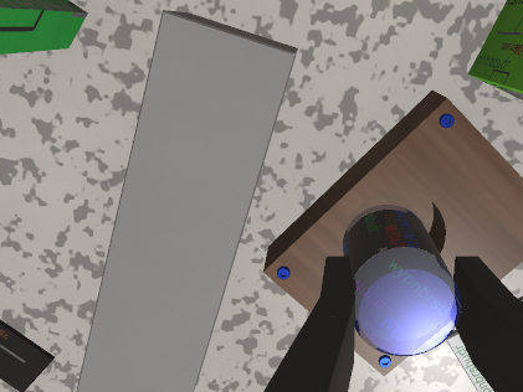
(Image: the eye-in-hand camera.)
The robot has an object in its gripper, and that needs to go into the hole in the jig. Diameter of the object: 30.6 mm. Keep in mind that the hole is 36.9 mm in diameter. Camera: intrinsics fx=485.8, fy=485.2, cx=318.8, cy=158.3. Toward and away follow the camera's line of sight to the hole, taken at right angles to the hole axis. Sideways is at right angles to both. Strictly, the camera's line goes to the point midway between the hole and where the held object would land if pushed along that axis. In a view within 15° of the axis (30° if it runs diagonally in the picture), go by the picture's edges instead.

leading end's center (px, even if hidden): (384, 242)
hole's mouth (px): (396, 236)
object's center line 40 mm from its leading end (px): (404, 303)
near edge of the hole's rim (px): (380, 191)
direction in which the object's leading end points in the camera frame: [-0.01, -0.26, 0.96]
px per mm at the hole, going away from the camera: 2.5
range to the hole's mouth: 18.4 cm
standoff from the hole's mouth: 4.8 mm
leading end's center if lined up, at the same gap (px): (398, 241)

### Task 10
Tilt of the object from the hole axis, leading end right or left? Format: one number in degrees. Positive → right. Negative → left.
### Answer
0
